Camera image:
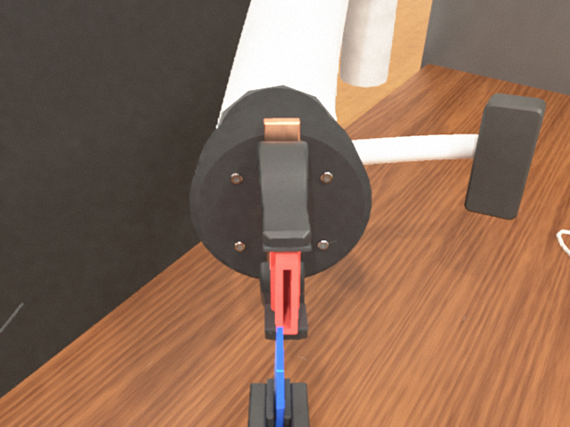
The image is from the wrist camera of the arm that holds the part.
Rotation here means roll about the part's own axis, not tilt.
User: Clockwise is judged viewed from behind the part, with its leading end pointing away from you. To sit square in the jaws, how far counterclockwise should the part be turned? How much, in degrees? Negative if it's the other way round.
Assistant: 3

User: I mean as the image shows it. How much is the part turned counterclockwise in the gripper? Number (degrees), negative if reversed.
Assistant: -3
